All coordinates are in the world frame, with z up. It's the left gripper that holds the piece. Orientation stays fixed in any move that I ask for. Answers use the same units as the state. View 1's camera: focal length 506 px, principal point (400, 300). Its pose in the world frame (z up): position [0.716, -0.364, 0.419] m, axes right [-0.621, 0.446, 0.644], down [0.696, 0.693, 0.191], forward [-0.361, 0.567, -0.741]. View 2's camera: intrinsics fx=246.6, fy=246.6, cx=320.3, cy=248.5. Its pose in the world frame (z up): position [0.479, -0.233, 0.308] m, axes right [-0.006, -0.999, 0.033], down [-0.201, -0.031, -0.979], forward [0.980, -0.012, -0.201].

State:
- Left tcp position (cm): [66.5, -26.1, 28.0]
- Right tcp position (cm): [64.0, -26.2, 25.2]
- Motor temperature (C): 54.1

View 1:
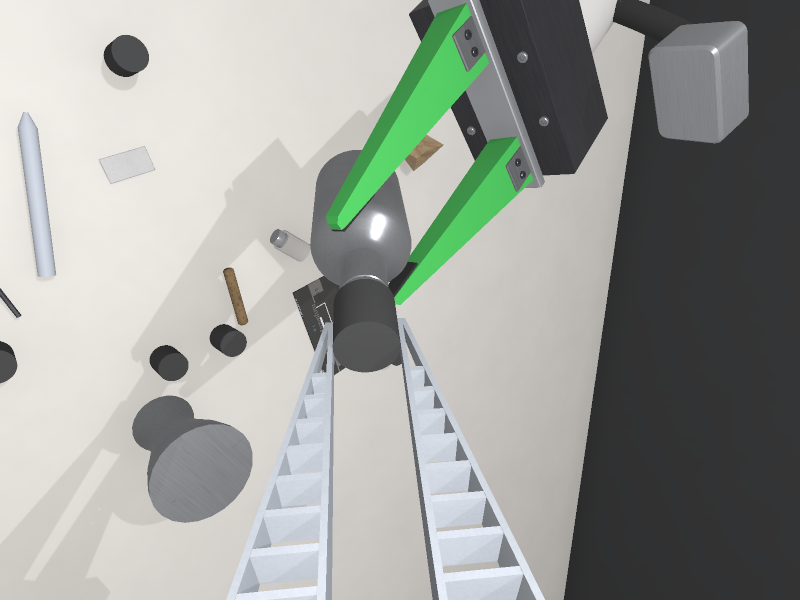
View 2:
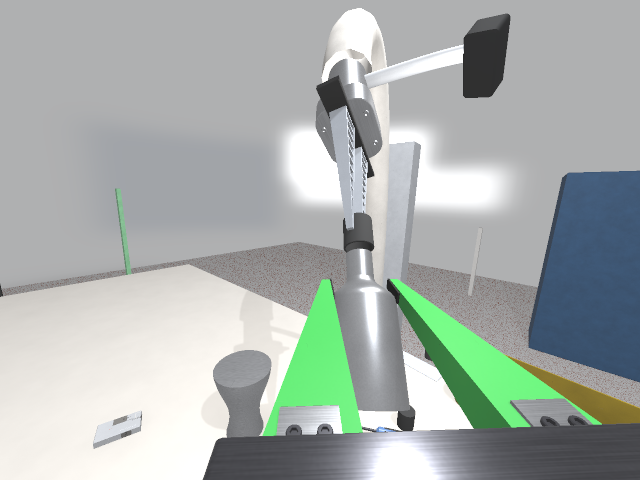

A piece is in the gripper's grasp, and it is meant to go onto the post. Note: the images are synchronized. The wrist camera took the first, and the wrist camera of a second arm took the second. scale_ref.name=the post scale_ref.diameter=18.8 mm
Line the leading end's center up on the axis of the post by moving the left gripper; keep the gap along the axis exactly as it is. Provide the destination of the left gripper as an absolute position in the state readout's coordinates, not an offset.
[66.5, -26.1, 28.0]
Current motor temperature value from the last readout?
54.1 C
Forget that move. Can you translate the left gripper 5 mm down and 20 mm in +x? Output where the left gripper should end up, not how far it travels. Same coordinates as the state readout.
[68.5, -26.1, 27.5]
